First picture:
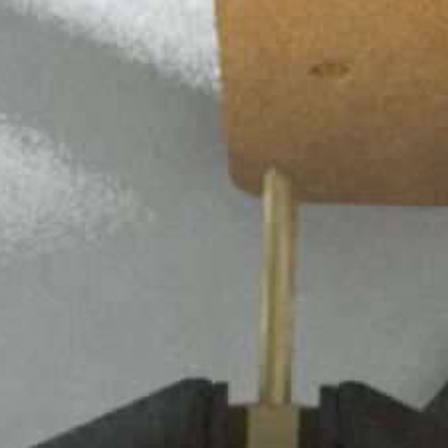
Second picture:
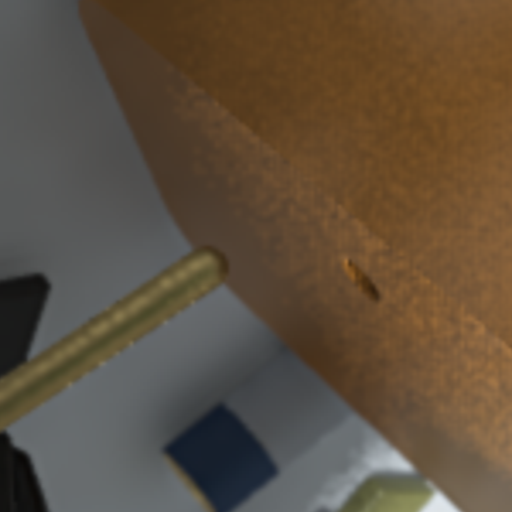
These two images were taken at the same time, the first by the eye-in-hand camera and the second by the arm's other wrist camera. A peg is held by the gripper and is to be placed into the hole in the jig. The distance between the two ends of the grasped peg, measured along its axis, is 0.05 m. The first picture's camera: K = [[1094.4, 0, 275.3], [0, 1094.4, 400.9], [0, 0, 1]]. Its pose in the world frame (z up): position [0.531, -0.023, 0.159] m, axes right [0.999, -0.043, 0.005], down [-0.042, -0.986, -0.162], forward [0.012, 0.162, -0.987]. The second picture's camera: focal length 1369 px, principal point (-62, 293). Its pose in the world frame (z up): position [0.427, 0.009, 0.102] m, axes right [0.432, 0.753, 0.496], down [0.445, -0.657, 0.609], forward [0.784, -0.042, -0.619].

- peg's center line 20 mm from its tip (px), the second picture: (40, 378)
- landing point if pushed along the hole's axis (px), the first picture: (284, 102)
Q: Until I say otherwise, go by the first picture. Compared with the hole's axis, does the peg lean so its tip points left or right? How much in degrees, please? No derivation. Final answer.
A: 0°
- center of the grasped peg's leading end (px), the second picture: (224, 256)
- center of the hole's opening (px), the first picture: (330, 73)
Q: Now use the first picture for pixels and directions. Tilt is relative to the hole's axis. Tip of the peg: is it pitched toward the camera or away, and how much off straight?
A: Toward, 6°
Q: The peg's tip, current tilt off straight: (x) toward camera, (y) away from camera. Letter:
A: x
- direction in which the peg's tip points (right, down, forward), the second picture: [0.83, -0.56, -0.04]
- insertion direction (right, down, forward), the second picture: [0.78, -0.62, 0.01]
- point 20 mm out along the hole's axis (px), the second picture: (187, 419)
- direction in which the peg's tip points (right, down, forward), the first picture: [0.03, -1.00, 0.06]
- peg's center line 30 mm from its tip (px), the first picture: (273, 420)
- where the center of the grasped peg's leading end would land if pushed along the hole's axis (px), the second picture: (294, 200)
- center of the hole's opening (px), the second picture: (360, 280)
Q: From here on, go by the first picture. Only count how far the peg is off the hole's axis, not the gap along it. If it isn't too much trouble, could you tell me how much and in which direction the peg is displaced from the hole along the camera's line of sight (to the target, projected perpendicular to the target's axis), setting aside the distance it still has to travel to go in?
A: 7.7 mm away from the camera
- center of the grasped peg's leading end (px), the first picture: (282, 166)
